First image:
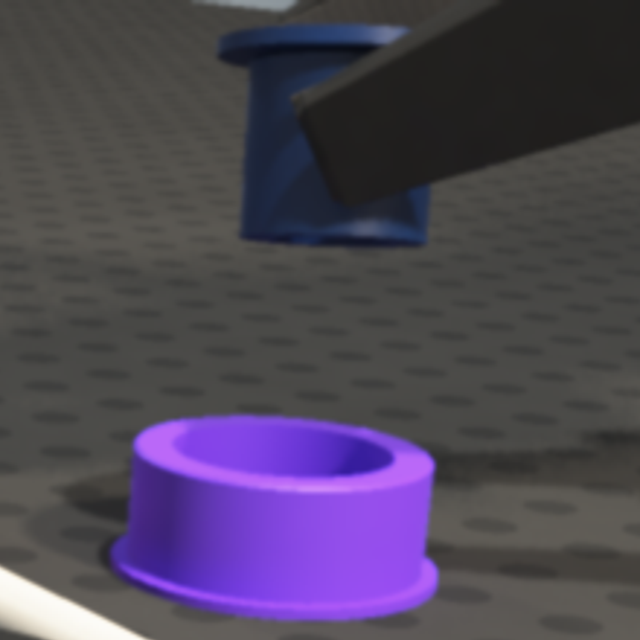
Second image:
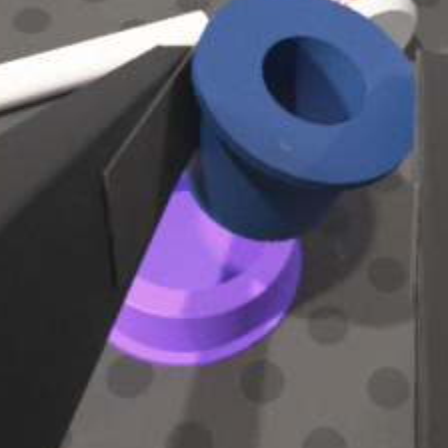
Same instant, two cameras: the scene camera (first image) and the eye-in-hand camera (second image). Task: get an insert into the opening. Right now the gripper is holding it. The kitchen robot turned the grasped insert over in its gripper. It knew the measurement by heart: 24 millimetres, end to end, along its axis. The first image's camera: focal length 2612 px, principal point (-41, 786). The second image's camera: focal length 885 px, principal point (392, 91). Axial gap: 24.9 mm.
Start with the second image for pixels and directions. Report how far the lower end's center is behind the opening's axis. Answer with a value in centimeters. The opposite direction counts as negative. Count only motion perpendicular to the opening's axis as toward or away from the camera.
-0.61
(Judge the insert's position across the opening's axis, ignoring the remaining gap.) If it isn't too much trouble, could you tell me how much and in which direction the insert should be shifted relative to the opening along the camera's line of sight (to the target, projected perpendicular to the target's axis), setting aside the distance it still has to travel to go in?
6.1 mm away from the camera
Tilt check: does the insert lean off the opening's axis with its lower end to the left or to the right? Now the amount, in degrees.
Left, 13 degrees
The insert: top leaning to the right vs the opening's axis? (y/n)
Yes
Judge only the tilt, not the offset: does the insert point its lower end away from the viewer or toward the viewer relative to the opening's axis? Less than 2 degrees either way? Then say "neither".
neither
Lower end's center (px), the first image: (332, 241)
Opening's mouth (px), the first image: (283, 450)
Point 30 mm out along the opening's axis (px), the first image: (304, 211)
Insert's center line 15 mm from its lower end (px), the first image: (340, 120)
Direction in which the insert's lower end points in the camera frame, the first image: [-0.04, 0.99, 0.14]
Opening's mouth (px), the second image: (191, 217)
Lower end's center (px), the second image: (261, 172)
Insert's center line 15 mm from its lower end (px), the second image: (292, 118)
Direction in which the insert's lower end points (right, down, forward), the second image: [-0.40, 0.58, 0.71]
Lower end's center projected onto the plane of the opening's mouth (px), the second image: (251, 250)
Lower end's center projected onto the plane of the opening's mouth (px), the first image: (314, 431)
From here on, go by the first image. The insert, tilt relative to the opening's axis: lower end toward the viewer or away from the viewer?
Toward
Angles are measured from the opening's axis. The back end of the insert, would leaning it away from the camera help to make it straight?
No
